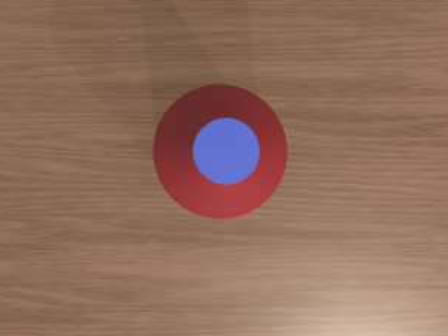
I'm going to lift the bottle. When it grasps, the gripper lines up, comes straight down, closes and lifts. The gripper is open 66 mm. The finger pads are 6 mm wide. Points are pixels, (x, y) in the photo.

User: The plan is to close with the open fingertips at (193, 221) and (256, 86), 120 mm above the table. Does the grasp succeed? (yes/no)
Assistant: yes
